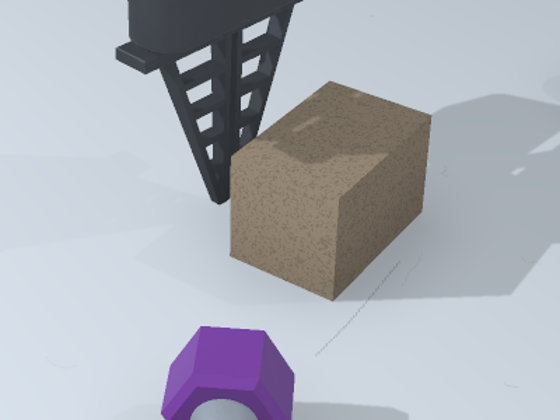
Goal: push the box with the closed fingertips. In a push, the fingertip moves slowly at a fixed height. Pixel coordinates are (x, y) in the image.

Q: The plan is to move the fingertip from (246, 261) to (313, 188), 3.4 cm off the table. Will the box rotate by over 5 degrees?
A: No
